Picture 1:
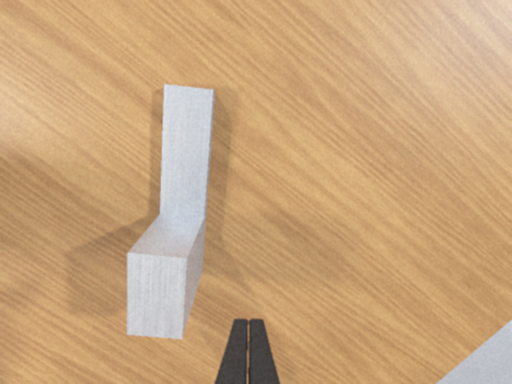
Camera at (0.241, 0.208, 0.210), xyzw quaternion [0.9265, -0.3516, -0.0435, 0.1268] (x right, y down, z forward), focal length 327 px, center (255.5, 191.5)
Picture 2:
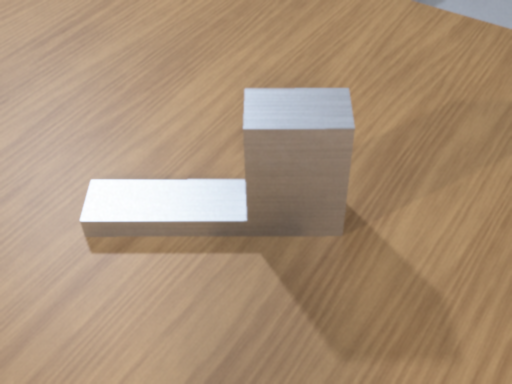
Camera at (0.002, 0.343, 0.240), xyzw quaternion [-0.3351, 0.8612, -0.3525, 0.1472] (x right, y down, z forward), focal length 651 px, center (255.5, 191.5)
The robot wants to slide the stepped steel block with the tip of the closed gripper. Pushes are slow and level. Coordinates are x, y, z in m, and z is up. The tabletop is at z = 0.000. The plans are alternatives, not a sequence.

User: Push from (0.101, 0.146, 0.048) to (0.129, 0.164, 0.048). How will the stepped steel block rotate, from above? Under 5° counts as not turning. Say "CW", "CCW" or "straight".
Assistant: straight

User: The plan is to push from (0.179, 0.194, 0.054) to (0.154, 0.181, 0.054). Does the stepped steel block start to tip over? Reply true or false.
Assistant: false
